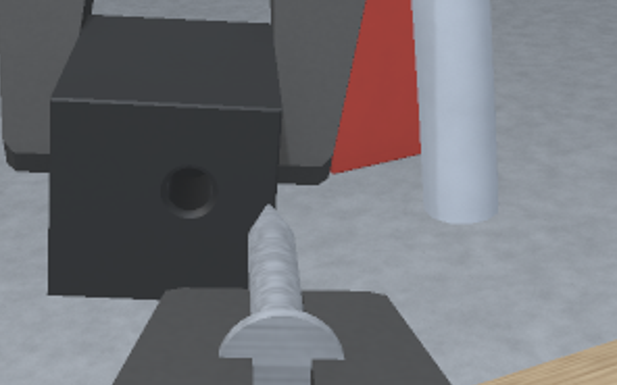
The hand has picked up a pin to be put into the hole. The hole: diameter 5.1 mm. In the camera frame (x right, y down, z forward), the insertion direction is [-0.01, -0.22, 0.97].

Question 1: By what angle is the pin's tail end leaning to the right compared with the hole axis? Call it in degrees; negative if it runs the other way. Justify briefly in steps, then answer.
Tip at (268, 207)
20 mm back along its center line: (277, 322)
If it were straight, that would be at (277, 322)
The difference has a component of 0.0 px to the right
At about 12.48 px/mm, that's 0.0 / 12.48 = 0.0 mm
Its tail end leans asin(0.0 / 20) = 0° that way
Final answer: 0
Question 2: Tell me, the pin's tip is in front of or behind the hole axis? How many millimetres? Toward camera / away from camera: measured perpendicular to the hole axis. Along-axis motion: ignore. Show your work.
Tip at (268, 207), hole at (189, 191)
Gap along the axis ≈ 11.4 mm
Pushed straight in, it lands at (265, 159)
Its miss has a component of 32.9 px toward the viewer
Scale that way ≈ 8.46 px/mm
Offset = 32.9 / 8.46 = 3.9 mm
Final answer: 3.9 mm in front
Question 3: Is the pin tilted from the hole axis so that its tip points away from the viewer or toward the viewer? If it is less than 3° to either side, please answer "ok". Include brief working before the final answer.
Tip at (268, 207)
20 mm back along its center line: (277, 322)
If it were straight, that would be at (277, 322)
The difference has a component of 0.0 px toward the viewer
At about 11.17 px/mm, that's 0.0 / 11.17 = 0.0 mm
Its tail end leans asin(0.0 / 20) = 0° that way
Final answer: ok
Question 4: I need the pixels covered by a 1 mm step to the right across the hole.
9.1
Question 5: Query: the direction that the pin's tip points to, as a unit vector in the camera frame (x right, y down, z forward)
[-0.01, -0.22, 0.97]
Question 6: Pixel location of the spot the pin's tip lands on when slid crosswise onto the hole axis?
(184, 243)
